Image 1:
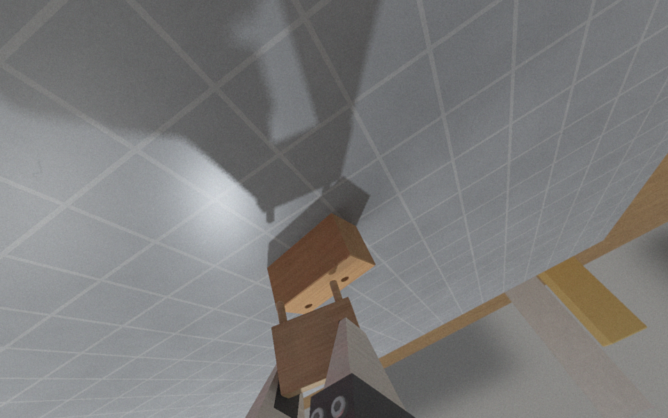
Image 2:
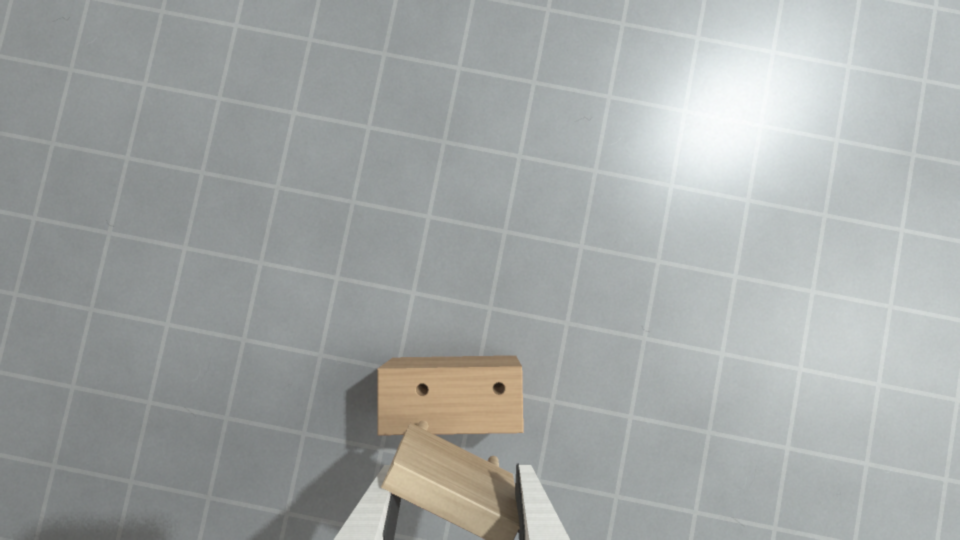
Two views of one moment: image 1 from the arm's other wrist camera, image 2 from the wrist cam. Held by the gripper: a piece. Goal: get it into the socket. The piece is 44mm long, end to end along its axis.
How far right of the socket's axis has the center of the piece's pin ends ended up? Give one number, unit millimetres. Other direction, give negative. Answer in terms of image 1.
-11

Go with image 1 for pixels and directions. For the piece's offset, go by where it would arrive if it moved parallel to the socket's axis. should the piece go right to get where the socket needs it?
yes

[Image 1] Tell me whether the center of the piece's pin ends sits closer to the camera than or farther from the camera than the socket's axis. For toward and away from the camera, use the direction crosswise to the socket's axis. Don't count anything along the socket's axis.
Closer

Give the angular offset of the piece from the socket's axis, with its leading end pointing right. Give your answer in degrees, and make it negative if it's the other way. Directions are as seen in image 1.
3

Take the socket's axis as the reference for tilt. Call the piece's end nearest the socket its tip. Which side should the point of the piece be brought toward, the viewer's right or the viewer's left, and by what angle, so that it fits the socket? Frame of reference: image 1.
The viewer's left, 3°

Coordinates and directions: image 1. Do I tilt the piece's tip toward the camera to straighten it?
Yes.

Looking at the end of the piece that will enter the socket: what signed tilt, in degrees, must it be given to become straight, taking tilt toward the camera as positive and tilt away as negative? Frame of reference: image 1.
3°
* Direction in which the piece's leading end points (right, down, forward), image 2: [-0.01, -0.02, 1.00]
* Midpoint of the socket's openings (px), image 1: (326, 293)
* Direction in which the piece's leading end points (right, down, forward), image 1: [-0.29, -0.69, 0.67]
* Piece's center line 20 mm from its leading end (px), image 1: (315, 327)
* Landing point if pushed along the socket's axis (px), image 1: (304, 287)
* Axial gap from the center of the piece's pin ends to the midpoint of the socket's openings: 3 mm
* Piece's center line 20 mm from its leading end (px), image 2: (455, 467)
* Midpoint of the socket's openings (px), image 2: (460, 389)

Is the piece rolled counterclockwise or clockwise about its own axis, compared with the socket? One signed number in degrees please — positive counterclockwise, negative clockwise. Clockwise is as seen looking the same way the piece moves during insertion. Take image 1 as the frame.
-28

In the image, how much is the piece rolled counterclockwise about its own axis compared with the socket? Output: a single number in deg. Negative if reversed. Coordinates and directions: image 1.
-28
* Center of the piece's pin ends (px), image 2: (458, 442)
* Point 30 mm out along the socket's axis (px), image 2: (456, 409)

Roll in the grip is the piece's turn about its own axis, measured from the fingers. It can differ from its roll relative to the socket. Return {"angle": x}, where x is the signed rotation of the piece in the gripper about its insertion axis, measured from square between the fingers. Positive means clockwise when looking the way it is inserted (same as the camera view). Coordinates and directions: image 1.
{"angle": 27}
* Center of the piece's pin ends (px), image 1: (306, 291)
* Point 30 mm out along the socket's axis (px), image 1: (344, 342)
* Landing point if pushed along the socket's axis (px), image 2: (458, 440)

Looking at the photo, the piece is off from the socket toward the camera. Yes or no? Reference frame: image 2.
No
